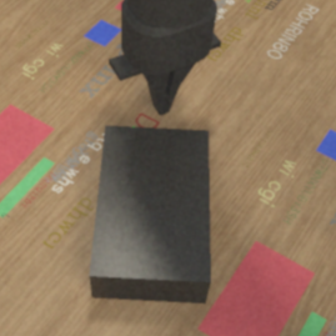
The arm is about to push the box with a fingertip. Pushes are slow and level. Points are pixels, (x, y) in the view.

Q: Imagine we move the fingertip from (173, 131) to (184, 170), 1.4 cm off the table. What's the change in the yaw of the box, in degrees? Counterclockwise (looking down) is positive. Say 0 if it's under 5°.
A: -11
